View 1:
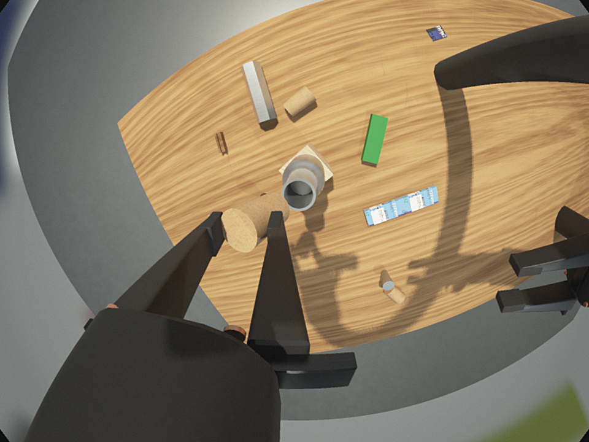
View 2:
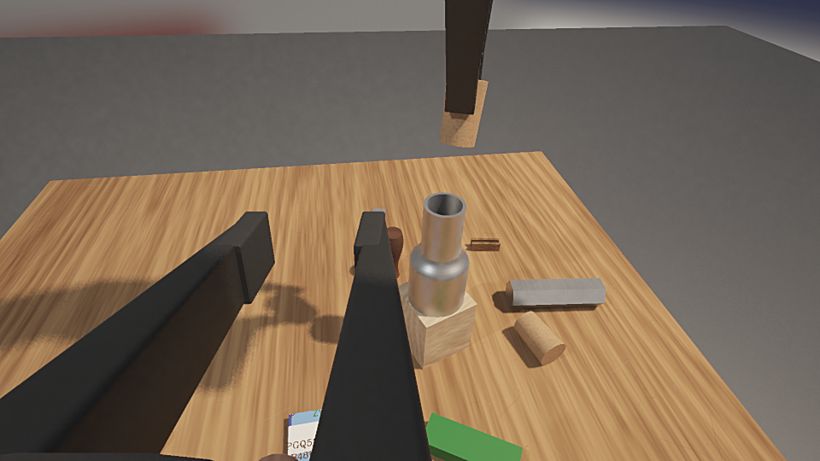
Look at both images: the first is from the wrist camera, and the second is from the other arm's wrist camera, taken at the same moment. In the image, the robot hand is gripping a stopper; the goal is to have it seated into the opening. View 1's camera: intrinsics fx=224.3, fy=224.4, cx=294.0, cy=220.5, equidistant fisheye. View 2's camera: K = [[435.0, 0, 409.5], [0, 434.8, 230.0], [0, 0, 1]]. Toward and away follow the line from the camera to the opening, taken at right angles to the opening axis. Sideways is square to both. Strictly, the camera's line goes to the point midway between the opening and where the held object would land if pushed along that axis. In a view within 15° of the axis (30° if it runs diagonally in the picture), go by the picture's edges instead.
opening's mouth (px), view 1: (298, 194)
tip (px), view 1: (274, 208)
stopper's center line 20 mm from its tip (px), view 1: (259, 217)
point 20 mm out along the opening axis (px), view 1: (296, 202)
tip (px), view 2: (456, 143)
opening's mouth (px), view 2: (444, 204)
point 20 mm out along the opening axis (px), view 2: (447, 181)
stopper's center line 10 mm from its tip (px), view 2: (459, 129)
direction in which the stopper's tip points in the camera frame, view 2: [-0.12, 0.92, 0.36]
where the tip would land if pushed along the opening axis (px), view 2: (451, 195)
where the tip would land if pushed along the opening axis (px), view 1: (284, 191)
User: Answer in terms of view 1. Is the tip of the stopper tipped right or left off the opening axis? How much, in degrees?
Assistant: right, 18 degrees
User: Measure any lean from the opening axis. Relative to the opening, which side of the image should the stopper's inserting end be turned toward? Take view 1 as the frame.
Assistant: Left
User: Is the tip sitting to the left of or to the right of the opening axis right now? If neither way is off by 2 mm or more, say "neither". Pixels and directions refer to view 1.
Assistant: left
